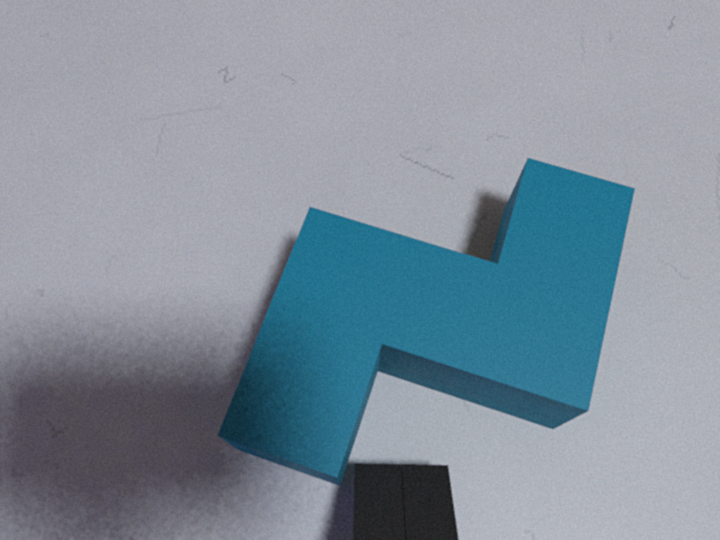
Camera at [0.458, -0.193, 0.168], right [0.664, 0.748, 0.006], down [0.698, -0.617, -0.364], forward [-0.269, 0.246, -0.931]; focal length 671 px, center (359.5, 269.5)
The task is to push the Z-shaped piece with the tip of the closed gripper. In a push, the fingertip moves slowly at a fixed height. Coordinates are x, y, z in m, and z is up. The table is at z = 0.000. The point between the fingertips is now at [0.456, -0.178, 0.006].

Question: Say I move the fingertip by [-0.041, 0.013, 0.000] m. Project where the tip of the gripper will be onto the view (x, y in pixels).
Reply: [328, 313]

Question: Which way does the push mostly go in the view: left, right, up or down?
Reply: up

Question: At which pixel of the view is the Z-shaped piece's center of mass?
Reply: [434, 320]

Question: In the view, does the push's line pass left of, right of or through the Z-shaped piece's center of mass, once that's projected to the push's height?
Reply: Left of it

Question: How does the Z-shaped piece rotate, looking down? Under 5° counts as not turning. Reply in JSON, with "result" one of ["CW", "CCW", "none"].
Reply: {"result": "CW"}

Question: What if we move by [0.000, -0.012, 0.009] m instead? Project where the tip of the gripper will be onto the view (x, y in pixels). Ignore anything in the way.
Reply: [360, 513]
